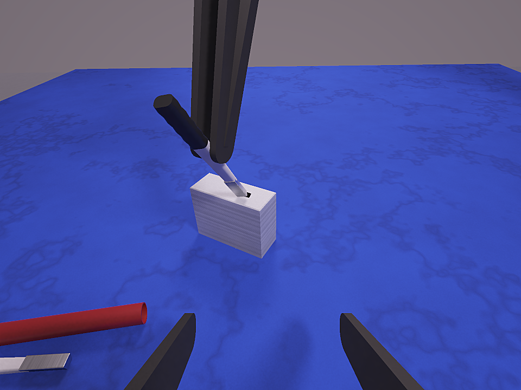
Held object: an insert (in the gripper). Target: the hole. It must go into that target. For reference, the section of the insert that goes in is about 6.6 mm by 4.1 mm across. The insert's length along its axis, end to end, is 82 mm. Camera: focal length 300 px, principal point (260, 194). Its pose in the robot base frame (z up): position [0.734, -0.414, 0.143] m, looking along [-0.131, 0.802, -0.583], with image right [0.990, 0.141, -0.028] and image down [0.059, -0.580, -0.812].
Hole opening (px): (245, 194)
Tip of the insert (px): (242, 193)
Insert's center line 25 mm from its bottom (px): (225, 174)
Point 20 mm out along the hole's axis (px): (243, 165)
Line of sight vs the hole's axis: 55°
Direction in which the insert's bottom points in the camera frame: [0.29, 0.39, 0.87]
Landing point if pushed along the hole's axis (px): (242, 196)
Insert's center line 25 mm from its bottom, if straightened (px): (239, 156)
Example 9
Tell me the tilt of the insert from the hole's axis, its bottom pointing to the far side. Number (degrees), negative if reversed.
28
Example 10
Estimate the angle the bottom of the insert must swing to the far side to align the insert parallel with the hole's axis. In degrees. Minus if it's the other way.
-28
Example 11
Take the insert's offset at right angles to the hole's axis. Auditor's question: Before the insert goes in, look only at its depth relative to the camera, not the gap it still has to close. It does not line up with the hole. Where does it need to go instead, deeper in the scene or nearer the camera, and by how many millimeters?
Deeper in the scene, 2 mm
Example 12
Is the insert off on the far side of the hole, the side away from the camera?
No
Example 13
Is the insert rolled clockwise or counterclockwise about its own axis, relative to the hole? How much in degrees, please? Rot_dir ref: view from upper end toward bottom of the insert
Hard to tell from this view: probably between 2° counterclockwise and 39° counterclockwise. A closer look or another angle would help.
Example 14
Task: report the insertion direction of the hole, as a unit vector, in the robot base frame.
[0.00, 0.00, -1.00]
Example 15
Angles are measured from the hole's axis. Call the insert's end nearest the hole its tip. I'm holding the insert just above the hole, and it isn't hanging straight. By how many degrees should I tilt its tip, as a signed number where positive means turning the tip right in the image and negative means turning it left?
-18°
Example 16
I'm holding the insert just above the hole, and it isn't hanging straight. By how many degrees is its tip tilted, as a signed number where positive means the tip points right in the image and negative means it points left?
18°
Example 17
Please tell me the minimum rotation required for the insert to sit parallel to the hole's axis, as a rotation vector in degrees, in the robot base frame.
[-31, 12, 0]
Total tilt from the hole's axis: 33°
